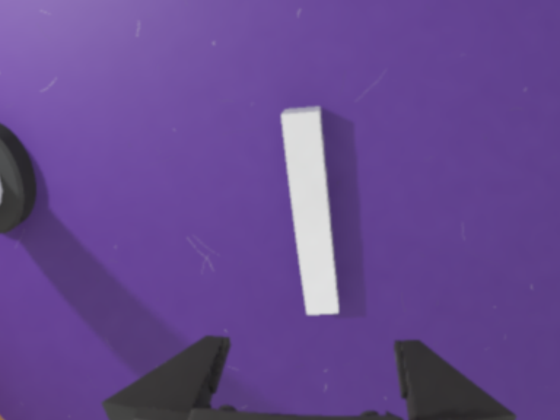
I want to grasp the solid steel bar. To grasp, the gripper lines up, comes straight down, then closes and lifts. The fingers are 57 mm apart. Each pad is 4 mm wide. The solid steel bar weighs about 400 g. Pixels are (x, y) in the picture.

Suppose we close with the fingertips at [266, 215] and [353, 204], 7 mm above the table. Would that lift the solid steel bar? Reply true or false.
true
